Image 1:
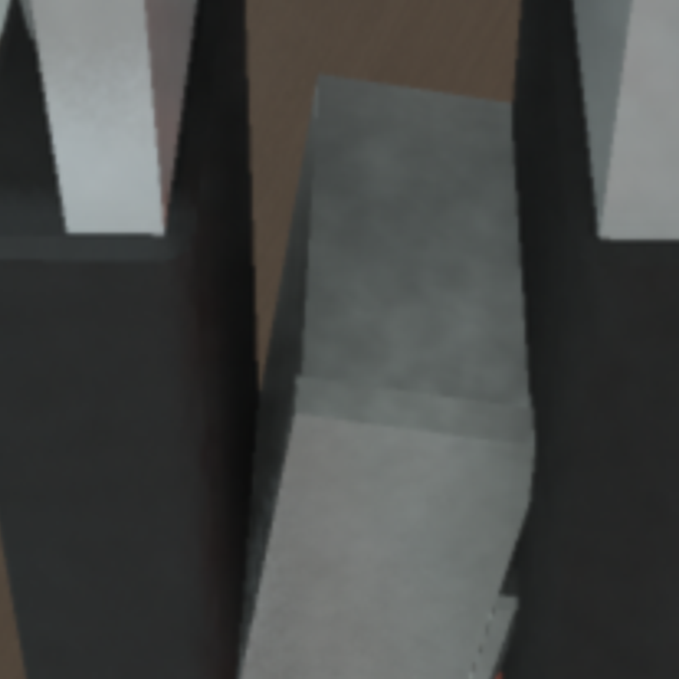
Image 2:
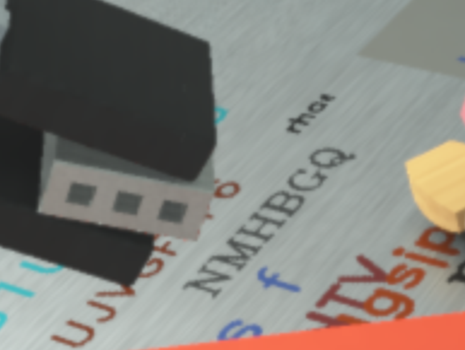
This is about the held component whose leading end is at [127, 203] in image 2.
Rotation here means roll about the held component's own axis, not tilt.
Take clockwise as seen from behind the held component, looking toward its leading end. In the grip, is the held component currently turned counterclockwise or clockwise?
clockwise
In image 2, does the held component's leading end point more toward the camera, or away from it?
toward
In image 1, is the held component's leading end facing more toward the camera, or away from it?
away
